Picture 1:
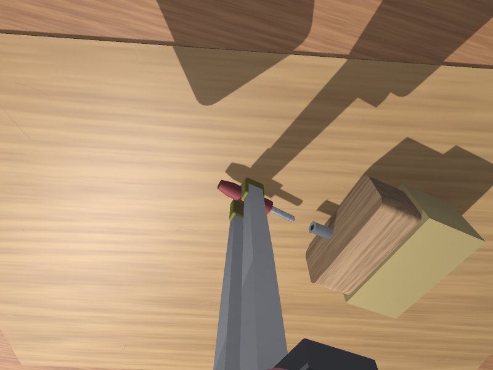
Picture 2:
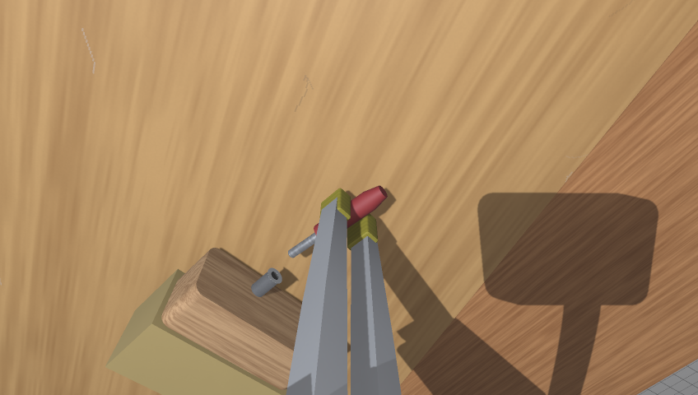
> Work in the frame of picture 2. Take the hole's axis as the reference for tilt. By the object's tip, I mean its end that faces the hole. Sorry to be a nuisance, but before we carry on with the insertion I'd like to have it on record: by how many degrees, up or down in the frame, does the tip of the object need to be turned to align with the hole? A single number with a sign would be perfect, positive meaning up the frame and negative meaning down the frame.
-5.1°

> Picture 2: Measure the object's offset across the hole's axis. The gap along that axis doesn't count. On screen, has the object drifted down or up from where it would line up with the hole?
Up

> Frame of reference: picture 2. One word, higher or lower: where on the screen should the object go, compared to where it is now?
lower

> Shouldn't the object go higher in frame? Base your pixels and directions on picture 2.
No

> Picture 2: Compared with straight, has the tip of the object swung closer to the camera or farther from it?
closer

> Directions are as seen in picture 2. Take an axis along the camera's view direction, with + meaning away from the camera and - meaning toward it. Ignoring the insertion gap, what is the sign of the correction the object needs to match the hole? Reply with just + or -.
-
